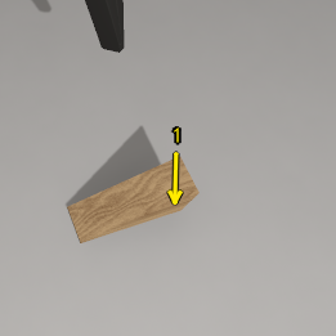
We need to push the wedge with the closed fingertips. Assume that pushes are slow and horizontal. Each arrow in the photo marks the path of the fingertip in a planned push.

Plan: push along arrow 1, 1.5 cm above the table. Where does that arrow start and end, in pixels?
From (176, 153) to (174, 202)

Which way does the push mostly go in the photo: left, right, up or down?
down

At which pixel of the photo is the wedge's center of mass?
(142, 198)

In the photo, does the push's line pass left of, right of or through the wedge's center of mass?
Right of it

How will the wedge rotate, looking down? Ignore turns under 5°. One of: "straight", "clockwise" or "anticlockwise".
clockwise
